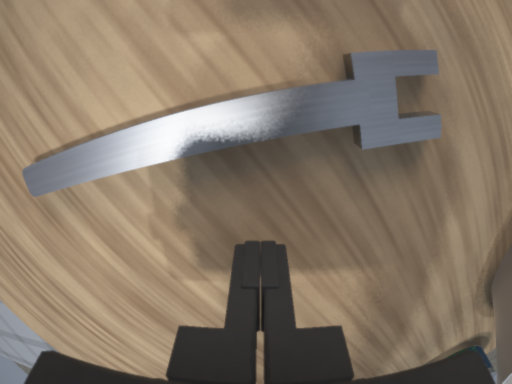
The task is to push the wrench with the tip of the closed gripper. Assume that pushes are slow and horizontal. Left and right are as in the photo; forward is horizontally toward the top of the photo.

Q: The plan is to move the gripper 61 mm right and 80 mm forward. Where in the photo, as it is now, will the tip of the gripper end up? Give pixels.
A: [447, 54]

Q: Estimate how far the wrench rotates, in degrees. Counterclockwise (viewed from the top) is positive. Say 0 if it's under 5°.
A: 26

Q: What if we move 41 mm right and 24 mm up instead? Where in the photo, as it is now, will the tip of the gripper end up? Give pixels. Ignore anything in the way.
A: [385, 306]

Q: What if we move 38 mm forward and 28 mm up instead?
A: [261, 213]

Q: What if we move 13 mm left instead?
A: [226, 264]

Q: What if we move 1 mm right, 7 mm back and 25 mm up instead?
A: [263, 329]
